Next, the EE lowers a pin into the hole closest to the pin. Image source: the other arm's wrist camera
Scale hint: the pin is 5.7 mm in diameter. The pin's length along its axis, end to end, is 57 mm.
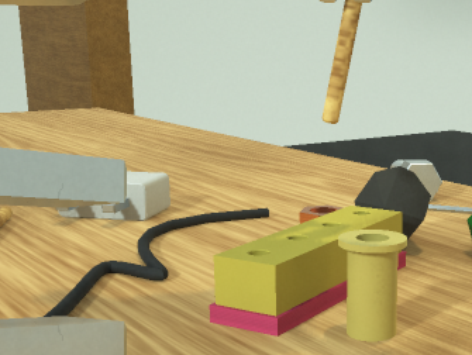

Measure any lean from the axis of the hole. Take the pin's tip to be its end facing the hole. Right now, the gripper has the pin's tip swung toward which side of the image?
Left

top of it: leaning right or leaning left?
right
